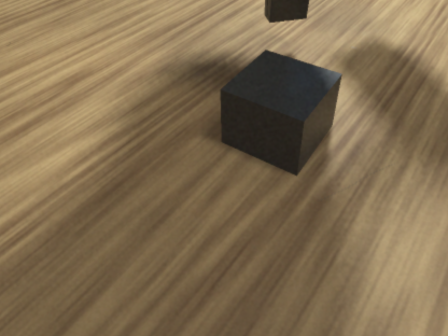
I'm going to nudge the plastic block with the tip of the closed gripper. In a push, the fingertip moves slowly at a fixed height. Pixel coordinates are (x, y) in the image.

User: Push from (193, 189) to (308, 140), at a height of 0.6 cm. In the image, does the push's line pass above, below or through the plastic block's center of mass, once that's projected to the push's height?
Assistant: Below it

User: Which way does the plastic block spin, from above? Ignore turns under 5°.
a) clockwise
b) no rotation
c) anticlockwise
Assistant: c
